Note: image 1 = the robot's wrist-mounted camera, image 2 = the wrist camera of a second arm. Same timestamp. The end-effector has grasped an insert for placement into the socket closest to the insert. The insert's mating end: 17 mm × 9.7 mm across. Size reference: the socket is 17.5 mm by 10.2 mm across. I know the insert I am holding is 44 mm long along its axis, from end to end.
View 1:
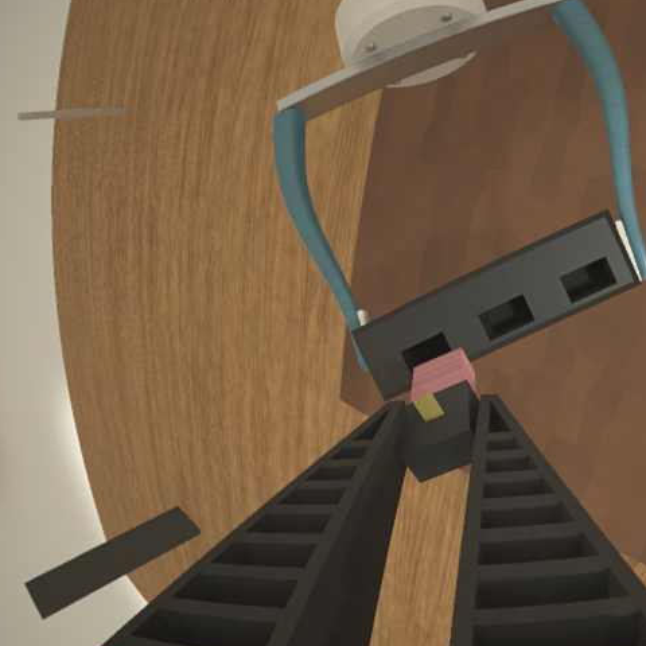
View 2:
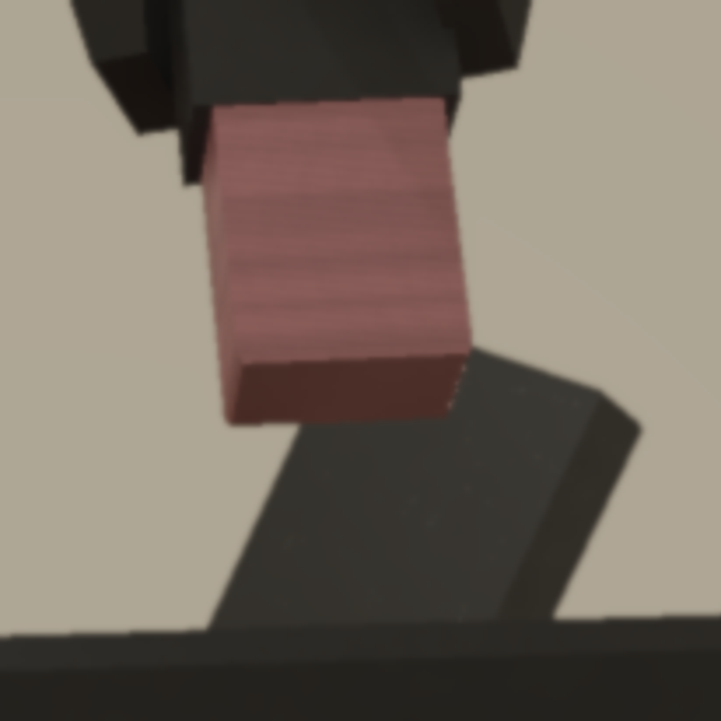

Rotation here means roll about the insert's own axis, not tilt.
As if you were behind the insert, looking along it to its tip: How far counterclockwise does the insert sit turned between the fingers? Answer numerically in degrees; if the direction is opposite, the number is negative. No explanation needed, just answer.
19
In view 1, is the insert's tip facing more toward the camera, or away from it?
Away
